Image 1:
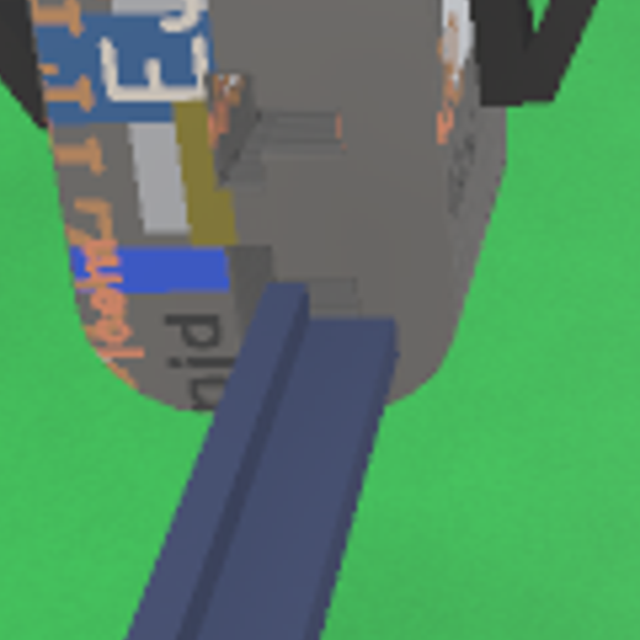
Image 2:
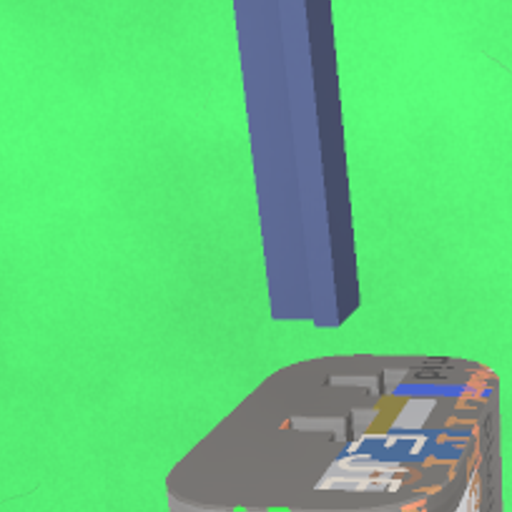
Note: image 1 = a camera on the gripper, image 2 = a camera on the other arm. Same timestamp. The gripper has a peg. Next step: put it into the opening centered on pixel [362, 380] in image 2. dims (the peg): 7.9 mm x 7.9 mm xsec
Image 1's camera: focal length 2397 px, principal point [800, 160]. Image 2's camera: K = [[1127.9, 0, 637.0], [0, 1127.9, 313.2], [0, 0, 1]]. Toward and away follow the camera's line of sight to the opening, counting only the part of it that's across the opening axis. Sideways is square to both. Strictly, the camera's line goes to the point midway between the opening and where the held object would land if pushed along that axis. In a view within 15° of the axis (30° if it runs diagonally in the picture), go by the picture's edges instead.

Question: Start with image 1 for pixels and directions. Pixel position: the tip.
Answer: [335, 337]
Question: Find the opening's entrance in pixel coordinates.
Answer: [295, 301]
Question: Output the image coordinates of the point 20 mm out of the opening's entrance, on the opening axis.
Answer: [225, 460]
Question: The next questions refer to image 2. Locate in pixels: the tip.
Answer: [313, 316]
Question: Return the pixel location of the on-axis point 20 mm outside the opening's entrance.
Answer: [350, 199]
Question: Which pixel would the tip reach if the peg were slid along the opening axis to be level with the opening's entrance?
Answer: [318, 384]
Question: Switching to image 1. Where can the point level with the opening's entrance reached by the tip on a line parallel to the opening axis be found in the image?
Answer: [357, 281]
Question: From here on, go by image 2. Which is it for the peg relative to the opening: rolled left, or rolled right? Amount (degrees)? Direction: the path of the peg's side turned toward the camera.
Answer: 0 degrees
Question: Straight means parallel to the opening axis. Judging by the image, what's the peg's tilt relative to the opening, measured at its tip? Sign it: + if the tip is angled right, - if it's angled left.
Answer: 2°
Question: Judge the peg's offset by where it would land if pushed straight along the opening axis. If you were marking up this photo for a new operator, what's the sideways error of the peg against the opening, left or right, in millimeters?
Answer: Left, 4.6 mm
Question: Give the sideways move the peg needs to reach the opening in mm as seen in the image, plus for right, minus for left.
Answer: +4.6 mm
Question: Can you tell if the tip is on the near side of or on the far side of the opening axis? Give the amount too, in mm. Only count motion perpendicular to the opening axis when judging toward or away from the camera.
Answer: 0.1 mm to the near side
